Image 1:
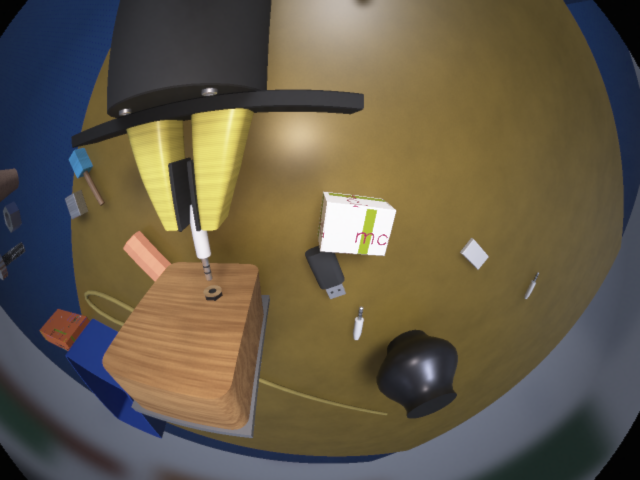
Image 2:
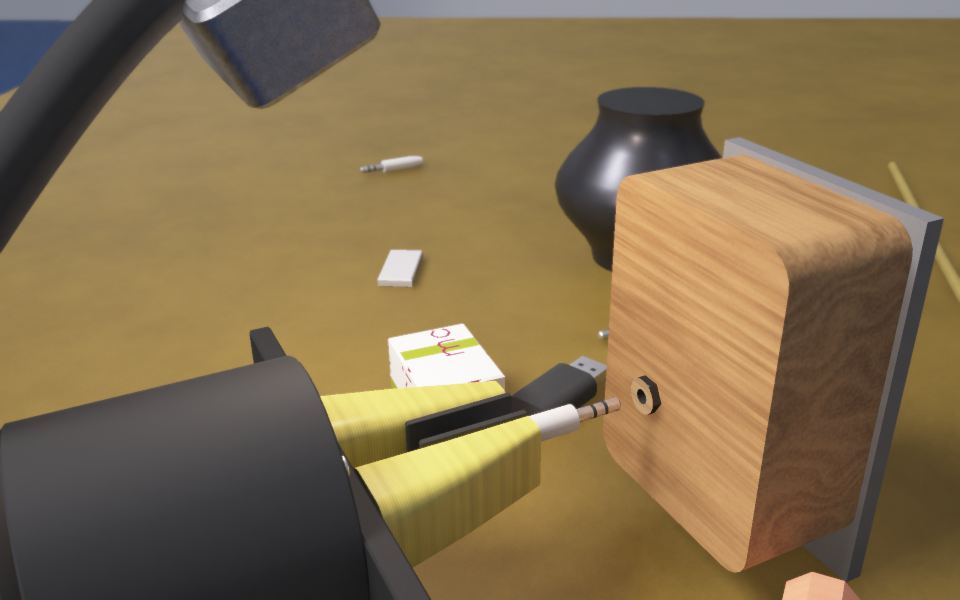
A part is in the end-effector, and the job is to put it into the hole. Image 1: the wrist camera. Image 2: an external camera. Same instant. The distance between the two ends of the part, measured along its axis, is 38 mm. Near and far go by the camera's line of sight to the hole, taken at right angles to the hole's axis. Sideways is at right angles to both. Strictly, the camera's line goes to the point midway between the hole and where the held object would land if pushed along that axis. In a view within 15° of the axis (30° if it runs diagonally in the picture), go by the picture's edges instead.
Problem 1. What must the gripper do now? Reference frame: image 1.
It's lined up and straight, so push it straight in.

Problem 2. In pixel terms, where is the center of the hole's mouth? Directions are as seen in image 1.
(212, 291)

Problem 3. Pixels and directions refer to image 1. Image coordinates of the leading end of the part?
(209, 279)

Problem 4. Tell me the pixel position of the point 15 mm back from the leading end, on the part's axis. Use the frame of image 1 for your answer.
(203, 252)

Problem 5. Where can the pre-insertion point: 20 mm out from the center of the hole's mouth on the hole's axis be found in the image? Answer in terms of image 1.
(204, 257)

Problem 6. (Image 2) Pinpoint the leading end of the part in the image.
(618, 403)

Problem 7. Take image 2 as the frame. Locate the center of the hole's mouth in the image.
(641, 396)

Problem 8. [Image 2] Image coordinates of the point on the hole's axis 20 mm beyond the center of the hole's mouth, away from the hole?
(577, 416)

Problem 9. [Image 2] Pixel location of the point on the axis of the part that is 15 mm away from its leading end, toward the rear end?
(569, 418)

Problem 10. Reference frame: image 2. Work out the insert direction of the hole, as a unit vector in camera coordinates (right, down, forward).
[0.90, -0.21, 0.39]

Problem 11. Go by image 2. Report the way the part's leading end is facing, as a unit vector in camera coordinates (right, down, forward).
[0.90, -0.21, 0.39]

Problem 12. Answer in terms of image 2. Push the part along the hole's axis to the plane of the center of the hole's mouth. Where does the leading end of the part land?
(641, 396)

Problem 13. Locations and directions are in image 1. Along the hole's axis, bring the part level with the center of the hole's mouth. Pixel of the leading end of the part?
(212, 291)
